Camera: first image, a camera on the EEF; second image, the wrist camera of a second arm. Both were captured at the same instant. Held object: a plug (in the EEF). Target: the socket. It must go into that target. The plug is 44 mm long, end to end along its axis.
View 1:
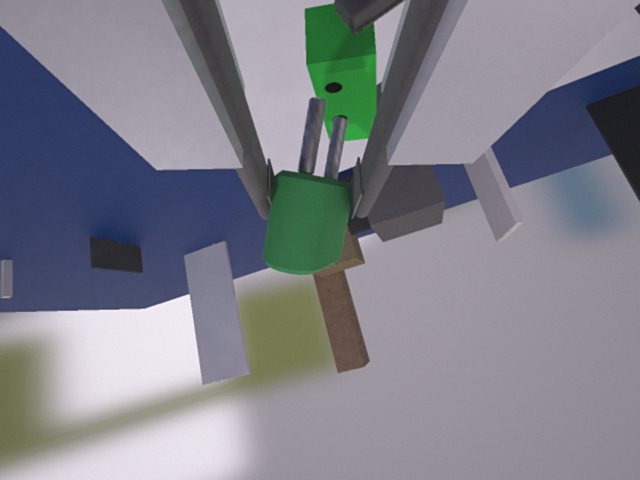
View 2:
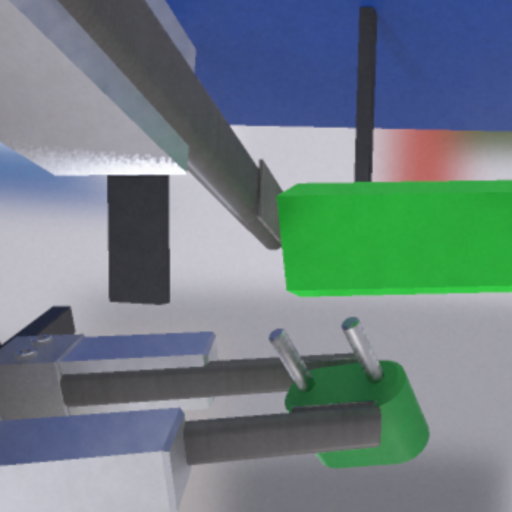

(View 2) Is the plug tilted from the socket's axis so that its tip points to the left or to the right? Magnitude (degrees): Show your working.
Tip at (311, 327)
20 mm back along its center line: (343, 385)
If it were straight, that would be at (318, 402)
The difference has a component of 24.9 px to the right
At about 4.06 px/mm, that's 24.9 / 4.06 = 6.1 mm
Its rear end leans asin(6.1 / 20) = 18° that way, so its tip points to the left
Answer: 18° left

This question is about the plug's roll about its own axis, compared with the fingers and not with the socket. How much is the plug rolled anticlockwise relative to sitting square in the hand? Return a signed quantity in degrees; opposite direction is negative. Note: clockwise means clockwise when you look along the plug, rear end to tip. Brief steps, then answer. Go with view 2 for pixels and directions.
Across its tip, its midline runs from (268, 334) to (357, 320)
Square in the fingers, that would run from (264, 347) to (358, 308)
So it's rolled about 23° anticlockwise
Answer: 23

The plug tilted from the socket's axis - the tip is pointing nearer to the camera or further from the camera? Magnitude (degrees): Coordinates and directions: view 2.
13° nearer

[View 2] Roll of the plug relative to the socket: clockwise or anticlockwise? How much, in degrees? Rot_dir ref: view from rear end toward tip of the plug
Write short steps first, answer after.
Across its tip, its midline runs from (268, 334) to (357, 320)
Matched to the socket, that would run from (265, 340) to (359, 314)
So it's rolled about 11° anticlockwise
Answer: 11° anticlockwise

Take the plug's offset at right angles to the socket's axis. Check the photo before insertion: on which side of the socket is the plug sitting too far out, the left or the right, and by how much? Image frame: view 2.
The left, 17.0 mm

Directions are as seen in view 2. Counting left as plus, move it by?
-17.0 mm
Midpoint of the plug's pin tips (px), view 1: (330, 109)
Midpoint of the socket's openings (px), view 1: (337, 104)
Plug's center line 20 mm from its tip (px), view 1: (318, 180)
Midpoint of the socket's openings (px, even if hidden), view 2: (383, 278)
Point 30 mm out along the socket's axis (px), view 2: (388, 395)
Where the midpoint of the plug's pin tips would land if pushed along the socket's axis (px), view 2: (307, 280)
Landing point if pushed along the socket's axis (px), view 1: (329, 72)

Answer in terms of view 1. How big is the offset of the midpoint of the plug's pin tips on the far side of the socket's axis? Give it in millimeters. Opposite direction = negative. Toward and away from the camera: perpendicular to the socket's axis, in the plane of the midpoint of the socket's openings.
-17.0

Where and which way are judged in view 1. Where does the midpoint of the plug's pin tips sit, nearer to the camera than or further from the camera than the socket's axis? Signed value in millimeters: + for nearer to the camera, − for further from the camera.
17.0
